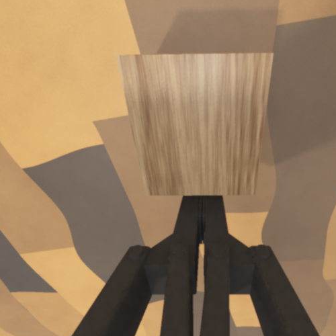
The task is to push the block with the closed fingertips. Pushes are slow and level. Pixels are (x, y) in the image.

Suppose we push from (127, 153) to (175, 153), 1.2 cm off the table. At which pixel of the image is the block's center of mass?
(200, 117)

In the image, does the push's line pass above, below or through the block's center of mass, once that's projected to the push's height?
Below it

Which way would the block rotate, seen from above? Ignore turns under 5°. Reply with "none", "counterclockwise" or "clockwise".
counterclockwise
